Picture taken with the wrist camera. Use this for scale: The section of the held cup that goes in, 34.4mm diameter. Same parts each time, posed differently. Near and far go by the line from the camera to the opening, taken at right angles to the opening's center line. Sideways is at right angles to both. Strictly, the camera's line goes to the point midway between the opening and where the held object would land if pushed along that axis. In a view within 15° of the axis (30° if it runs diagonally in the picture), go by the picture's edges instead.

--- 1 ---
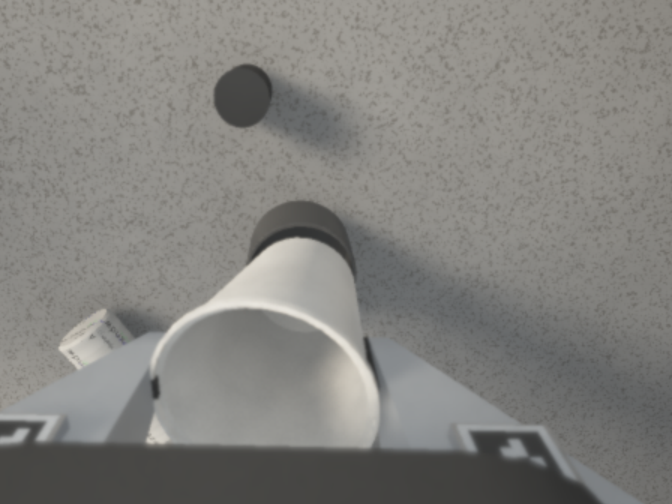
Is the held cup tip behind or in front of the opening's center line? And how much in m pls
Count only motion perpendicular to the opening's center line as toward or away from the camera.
0.0027 m in front
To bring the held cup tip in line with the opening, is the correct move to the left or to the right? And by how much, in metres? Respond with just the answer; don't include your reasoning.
0.0002 m left
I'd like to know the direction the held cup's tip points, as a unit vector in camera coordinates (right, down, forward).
[0.17, -0.45, 0.88]

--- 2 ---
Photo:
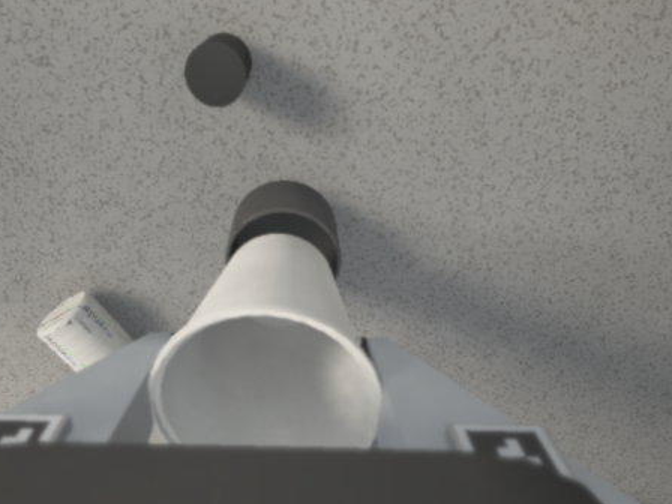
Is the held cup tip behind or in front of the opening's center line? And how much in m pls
0.0025 m behind
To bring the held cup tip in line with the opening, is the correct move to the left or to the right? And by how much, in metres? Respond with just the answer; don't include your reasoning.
0.0010 m right
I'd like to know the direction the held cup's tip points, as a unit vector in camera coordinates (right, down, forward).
[0.04, -0.49, 0.87]

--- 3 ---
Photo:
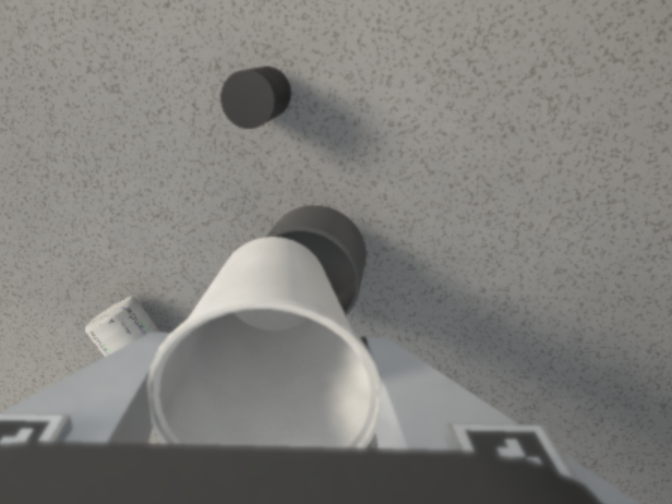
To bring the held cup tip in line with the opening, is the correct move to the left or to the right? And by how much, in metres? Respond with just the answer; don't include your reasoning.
0.0081 m right
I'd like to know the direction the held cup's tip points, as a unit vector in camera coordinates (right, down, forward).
[0.01, -0.46, 0.89]

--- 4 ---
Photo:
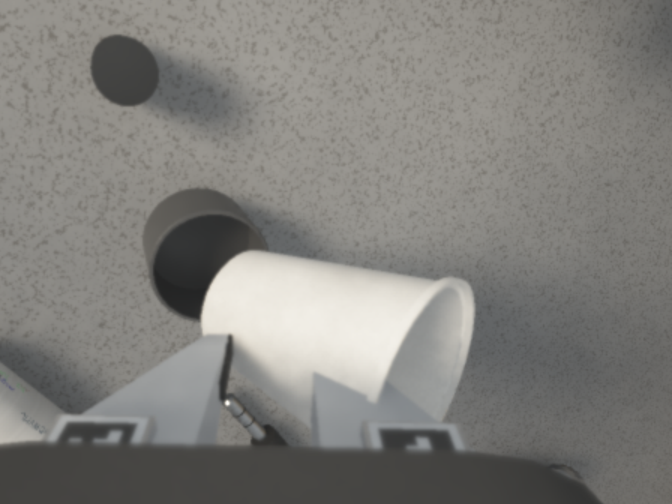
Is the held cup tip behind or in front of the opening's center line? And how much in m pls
0.0079 m behind
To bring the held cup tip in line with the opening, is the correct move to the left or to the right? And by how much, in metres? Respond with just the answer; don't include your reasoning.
0.0041 m left
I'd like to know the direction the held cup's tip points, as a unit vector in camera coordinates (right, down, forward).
[-0.76, -0.30, 0.57]

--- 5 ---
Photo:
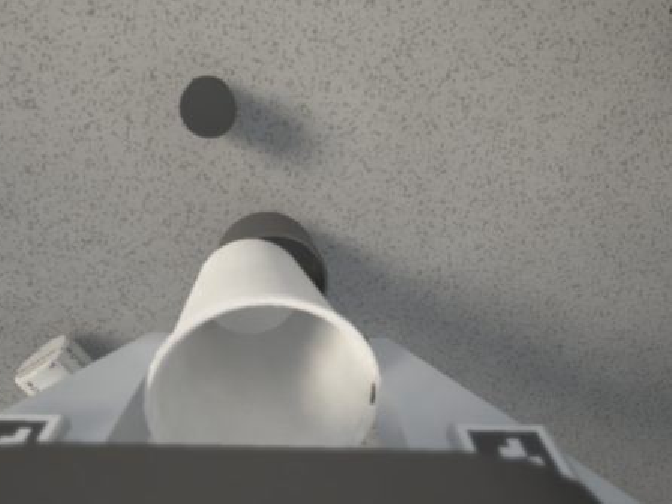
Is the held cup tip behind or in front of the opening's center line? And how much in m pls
0.0057 m in front
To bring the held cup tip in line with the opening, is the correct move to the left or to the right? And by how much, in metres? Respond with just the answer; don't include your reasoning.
0.0077 m right
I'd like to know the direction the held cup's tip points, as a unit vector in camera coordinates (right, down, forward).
[-0.12, -0.43, 0.89]
